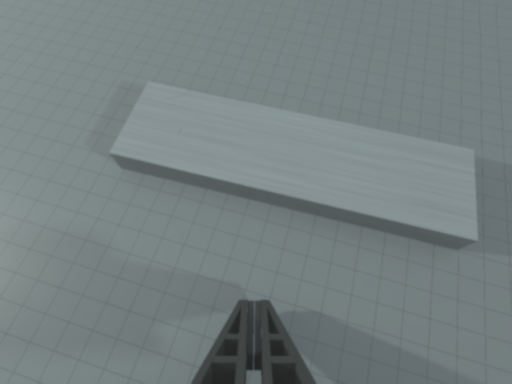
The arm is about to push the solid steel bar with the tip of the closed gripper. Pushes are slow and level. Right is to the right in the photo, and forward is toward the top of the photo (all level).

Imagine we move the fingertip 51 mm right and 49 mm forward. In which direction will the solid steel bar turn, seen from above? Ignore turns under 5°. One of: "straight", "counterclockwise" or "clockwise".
counterclockwise

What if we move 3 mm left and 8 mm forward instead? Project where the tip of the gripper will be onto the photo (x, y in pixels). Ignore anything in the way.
(246, 284)

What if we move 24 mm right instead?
(318, 307)

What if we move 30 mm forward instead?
(254, 230)

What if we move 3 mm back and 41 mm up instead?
(254, 307)

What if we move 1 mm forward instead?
(254, 304)

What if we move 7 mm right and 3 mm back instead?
(274, 316)
